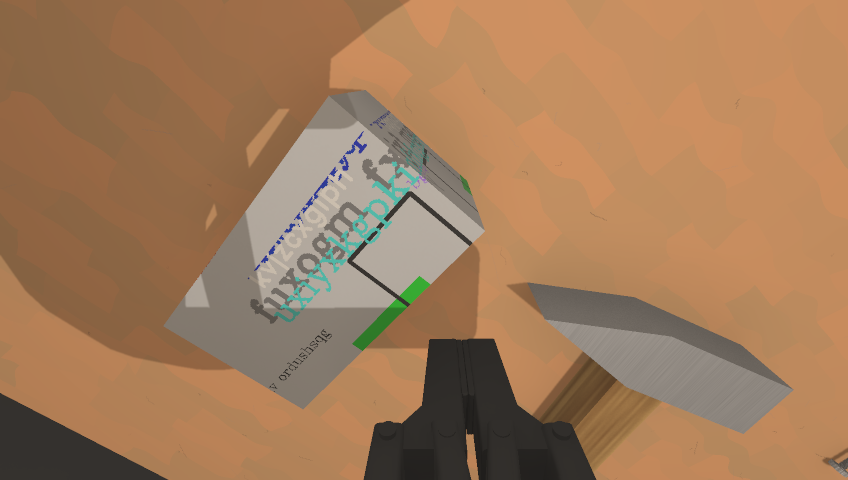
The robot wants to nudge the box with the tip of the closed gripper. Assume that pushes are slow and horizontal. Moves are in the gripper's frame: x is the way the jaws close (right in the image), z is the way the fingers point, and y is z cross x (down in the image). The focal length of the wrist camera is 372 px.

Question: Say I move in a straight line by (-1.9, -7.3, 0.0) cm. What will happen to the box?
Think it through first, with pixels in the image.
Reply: The push goes from (461, 357) to (398, 153).
In the image, it goes mostly up.
The center of mass is at (335, 243). Projected to the push's height, it's at (317, 274).
The push's line passes right of the center of mass.
Pushing up, right of the center of mass, turns it counterclockwise.
Answer: It slides, and turns counterclockwise by about 35° (seen from above).

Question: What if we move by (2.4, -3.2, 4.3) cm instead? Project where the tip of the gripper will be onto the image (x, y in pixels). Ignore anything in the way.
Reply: (511, 230)

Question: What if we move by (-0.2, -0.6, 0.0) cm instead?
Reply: (456, 344)

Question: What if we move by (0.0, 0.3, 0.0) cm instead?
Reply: (461, 364)

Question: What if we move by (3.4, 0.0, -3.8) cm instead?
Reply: (600, 456)

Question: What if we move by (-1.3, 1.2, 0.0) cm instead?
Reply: (424, 383)

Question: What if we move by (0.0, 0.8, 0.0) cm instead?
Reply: (460, 375)

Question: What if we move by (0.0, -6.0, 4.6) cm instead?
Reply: (455, 165)
